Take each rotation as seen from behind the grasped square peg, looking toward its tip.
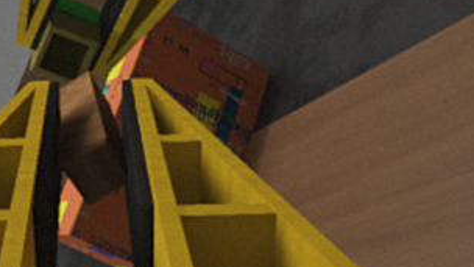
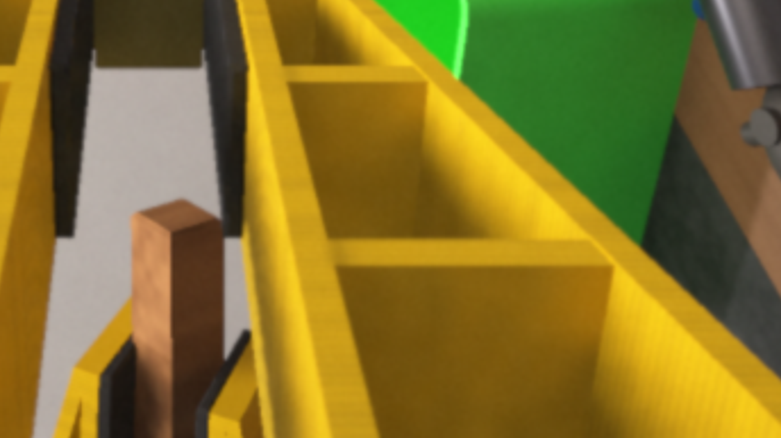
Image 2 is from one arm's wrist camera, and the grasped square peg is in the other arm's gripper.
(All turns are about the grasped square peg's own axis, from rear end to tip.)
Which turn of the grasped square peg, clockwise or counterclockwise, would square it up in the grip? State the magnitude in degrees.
31° clockwise
